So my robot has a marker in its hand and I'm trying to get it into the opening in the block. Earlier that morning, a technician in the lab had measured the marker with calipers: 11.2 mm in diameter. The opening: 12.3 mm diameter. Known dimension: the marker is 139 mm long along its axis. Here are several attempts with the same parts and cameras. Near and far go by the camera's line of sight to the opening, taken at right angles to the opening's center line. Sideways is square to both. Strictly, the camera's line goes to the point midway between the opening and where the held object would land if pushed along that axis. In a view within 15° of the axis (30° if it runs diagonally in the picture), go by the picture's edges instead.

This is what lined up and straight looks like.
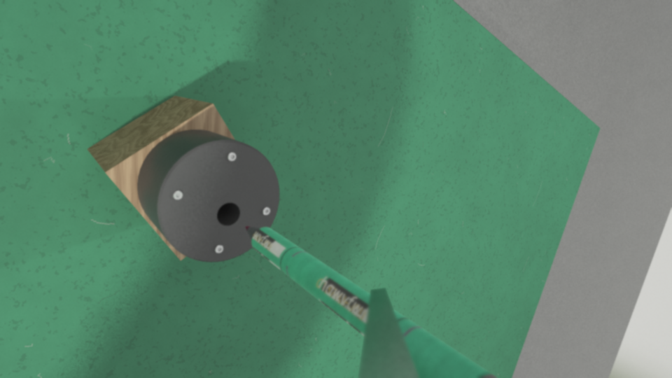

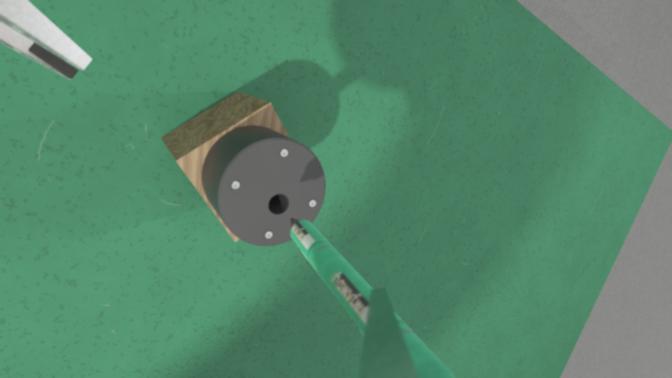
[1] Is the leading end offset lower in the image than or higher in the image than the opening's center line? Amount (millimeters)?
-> 3 mm higher

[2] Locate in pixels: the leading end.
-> (291, 219)

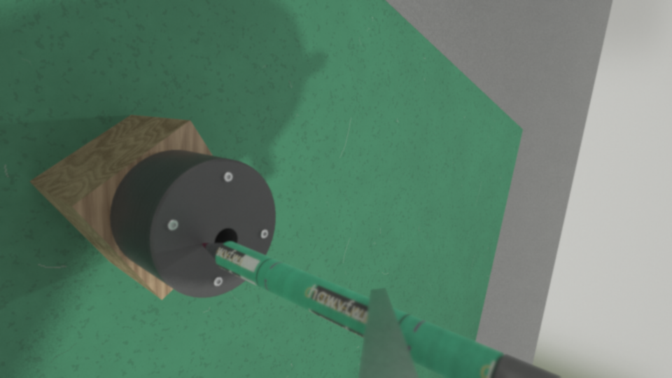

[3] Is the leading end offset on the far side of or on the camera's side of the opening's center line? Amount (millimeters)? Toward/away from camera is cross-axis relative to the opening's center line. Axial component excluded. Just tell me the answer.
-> 10 mm to the camera's side

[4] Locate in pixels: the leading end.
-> (203, 244)

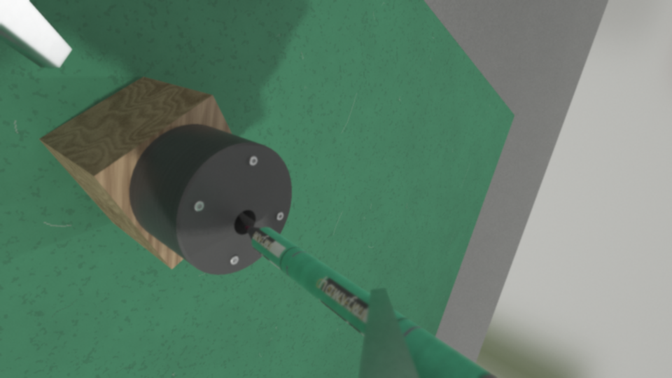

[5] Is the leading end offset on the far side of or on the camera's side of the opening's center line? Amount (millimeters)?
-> 2 mm to the far side

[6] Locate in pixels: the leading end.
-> (246, 227)
